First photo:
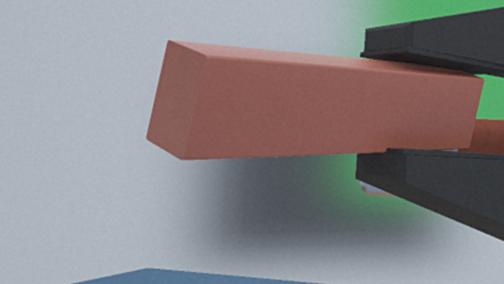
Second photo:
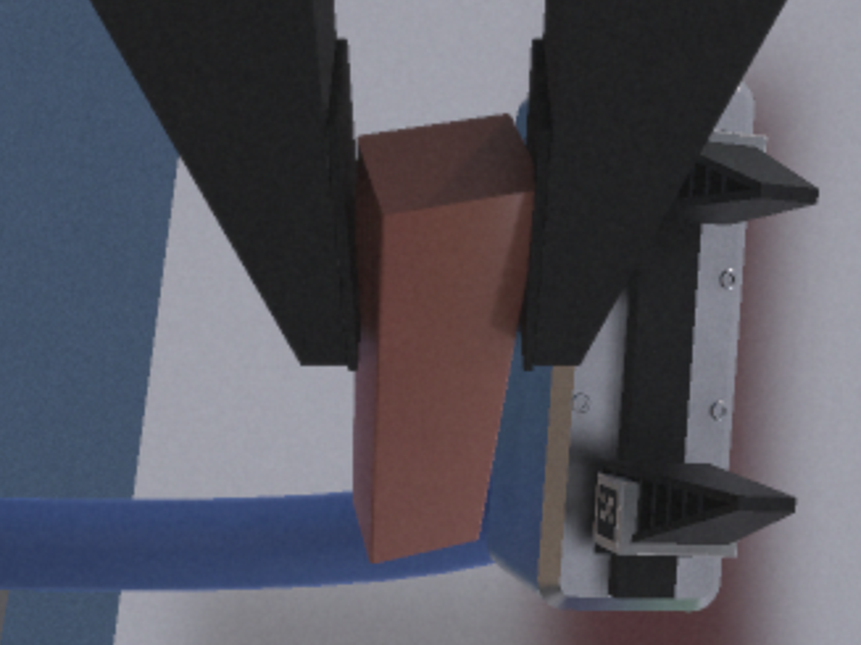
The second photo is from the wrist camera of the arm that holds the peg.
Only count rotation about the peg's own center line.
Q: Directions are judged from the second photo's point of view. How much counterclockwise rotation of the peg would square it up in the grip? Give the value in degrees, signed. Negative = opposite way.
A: -16

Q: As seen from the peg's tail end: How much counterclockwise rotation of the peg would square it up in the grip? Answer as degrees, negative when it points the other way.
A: -16

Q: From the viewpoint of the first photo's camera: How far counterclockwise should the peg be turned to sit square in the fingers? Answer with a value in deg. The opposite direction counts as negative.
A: 16

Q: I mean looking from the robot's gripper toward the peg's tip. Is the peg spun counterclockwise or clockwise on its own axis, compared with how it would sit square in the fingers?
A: counterclockwise
